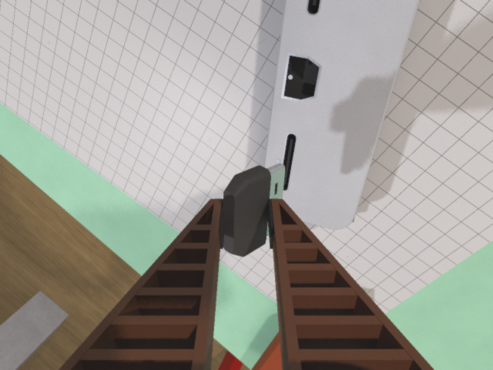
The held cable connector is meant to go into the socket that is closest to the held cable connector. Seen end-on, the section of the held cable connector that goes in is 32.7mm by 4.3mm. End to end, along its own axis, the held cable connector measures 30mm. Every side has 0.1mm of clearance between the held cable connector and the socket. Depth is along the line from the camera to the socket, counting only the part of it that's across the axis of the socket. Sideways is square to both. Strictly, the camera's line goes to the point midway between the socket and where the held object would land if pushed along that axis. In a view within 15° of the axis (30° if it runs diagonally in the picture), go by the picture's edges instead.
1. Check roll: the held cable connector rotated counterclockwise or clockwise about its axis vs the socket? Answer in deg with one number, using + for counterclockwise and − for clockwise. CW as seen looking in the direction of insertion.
5

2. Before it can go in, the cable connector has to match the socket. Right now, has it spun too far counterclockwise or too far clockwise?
counterclockwise

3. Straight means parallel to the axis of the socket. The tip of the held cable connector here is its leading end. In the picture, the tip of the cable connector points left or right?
right

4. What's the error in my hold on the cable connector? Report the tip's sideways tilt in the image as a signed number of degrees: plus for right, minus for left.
23°

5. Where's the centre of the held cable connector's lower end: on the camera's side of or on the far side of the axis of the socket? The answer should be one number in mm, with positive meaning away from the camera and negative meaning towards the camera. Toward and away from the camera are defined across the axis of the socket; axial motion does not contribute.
-3.2

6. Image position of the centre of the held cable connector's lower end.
(278, 197)

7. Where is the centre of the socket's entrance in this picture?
(287, 163)

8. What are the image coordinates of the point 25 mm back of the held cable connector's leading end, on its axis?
(237, 218)

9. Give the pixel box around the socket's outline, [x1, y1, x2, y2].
[279, 134, 296, 190]

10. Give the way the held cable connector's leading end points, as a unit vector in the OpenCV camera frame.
[0.70, -0.31, 0.64]

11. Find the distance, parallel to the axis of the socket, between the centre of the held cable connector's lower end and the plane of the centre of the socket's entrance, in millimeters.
34.8 mm

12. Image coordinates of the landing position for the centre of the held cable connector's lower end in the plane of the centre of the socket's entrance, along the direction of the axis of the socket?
(298, 163)

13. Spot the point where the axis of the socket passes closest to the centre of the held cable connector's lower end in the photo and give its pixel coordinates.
(266, 196)

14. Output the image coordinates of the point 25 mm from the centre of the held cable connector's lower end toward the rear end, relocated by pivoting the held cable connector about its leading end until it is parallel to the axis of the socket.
(259, 230)
